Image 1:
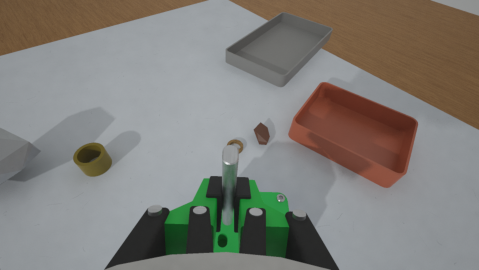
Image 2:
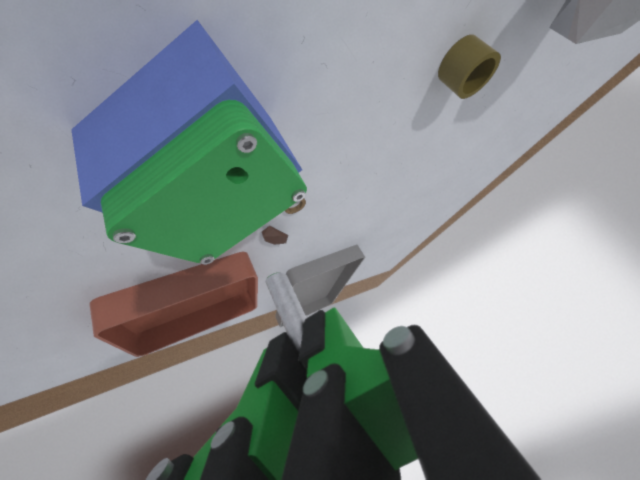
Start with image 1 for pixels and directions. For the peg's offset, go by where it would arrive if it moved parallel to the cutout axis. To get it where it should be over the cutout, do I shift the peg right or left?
left
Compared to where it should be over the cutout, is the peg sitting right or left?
right
